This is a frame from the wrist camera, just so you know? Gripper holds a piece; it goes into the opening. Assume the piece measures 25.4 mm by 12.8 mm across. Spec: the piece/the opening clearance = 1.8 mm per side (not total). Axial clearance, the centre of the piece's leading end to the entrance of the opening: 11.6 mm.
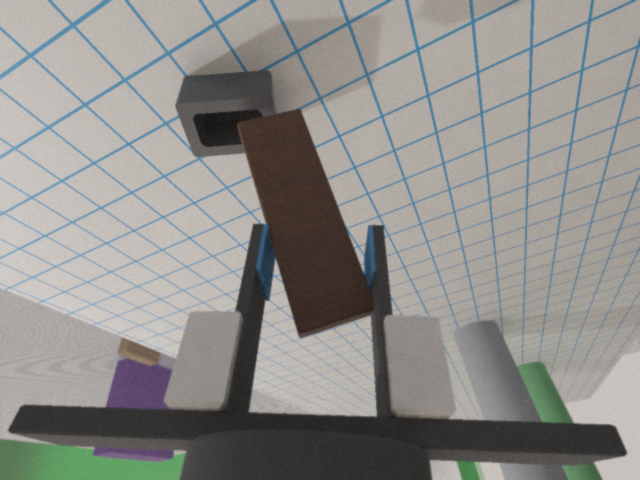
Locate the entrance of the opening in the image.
[230, 128]
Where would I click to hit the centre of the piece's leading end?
[270, 125]
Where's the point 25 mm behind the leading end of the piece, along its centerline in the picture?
[287, 177]
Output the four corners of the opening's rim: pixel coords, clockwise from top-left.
[191, 114], [261, 108], [266, 142], [202, 147]
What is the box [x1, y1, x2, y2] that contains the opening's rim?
[191, 108, 266, 147]
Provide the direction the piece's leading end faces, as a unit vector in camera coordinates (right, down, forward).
[-0.31, -0.88, 0.35]
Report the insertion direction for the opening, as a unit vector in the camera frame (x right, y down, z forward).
[-0.11, -0.77, 0.63]
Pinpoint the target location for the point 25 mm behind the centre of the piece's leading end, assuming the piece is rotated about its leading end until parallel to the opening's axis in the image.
[271, 165]
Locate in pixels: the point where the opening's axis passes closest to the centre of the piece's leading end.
[229, 144]
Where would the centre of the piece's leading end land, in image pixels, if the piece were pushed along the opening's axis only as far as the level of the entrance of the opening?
[270, 110]
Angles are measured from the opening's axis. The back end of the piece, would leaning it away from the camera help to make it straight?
No
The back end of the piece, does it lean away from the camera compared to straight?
Yes
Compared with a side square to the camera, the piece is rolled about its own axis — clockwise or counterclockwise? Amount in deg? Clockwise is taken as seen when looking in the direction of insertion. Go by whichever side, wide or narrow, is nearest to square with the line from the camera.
8° clockwise
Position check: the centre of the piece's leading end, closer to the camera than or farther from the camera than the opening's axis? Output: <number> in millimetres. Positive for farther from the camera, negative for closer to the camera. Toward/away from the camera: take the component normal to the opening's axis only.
-10.9
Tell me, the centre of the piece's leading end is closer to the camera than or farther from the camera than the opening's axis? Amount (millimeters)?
10.9 mm closer
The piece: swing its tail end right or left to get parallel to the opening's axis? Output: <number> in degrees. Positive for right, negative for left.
-15
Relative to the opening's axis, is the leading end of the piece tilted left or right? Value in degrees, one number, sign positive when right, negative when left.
-15
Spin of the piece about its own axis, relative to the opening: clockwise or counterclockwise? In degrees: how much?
0°
